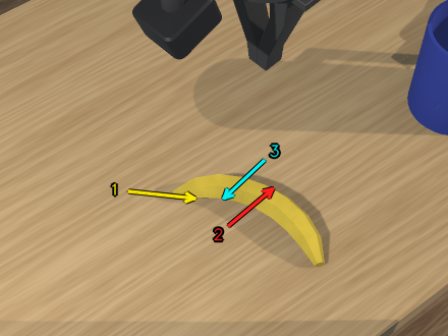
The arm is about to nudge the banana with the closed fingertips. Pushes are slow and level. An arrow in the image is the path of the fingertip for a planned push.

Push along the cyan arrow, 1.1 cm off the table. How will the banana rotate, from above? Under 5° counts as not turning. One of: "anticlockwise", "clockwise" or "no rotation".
anticlockwise
